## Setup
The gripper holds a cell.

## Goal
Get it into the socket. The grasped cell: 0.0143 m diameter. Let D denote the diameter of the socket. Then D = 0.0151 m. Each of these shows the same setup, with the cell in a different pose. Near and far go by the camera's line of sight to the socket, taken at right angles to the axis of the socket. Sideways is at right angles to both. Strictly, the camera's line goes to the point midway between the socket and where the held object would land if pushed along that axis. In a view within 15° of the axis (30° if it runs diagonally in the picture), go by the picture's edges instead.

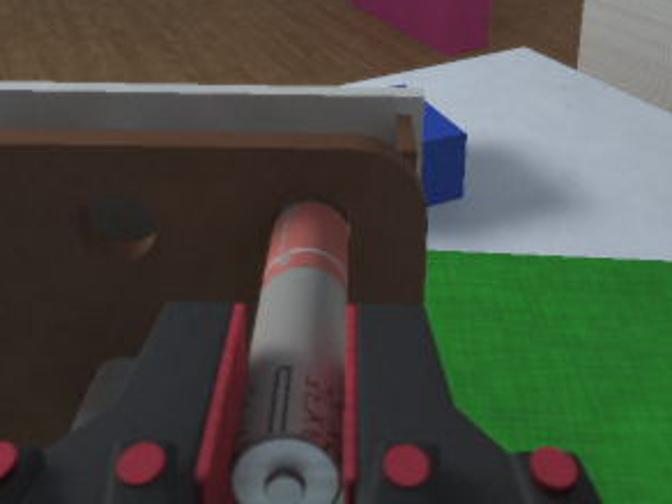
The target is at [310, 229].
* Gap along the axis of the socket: 0.13 cm

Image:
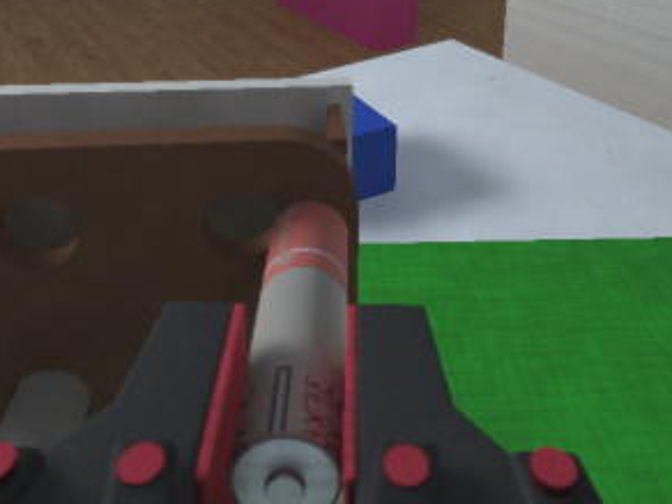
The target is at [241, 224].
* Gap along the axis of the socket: 0.08 cm

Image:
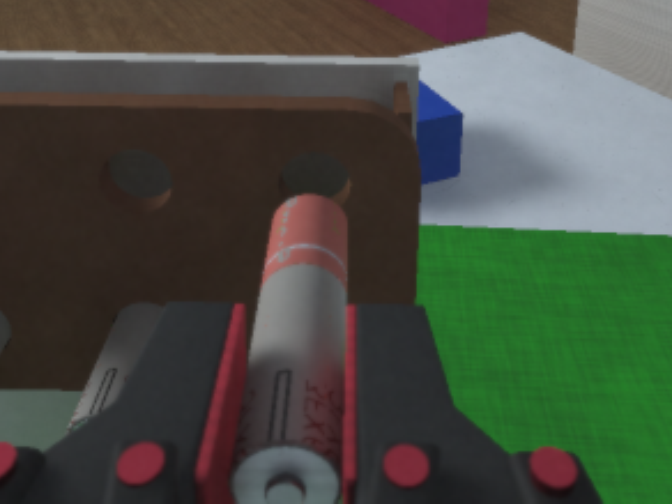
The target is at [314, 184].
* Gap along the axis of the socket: 1.46 cm

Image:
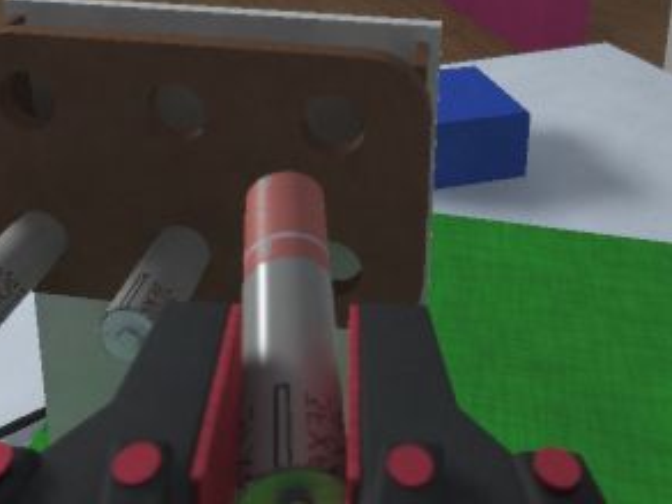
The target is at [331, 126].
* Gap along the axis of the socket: 3.07 cm

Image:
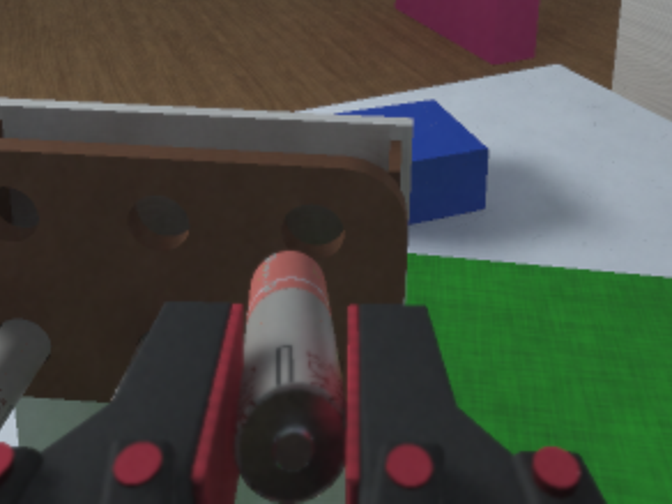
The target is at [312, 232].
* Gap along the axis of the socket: 3.20 cm

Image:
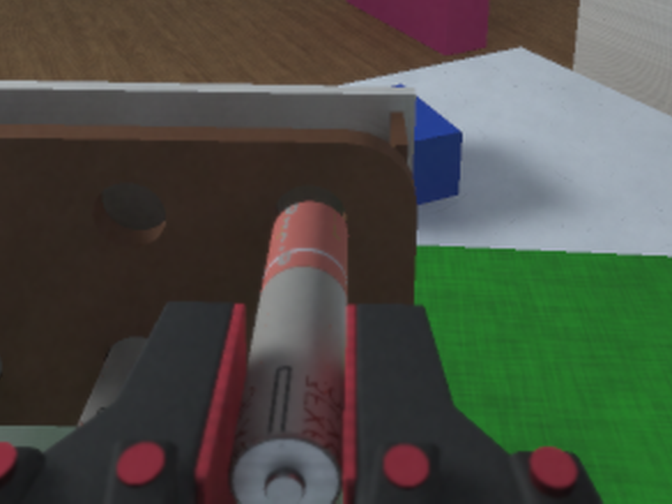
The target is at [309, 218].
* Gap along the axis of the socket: 1.16 cm

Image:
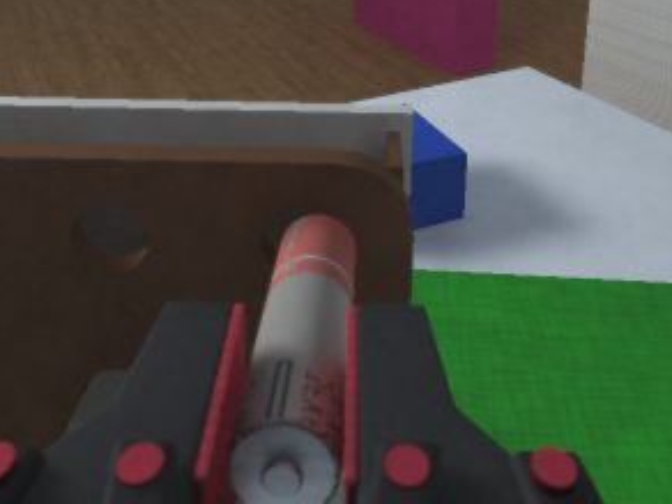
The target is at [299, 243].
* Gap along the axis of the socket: 0.34 cm

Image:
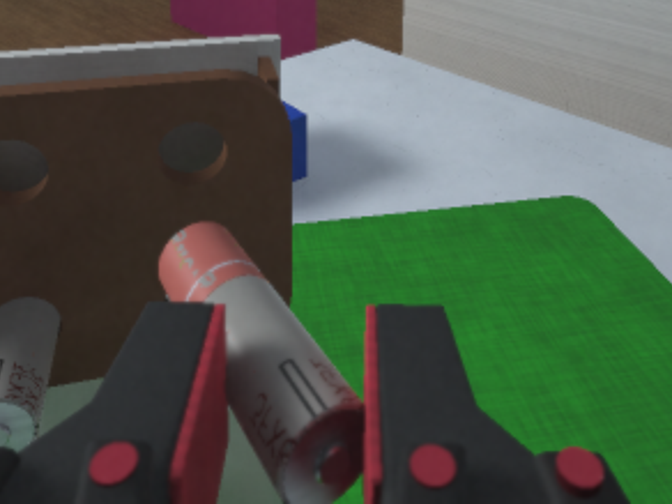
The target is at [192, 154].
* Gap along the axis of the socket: 3.07 cm
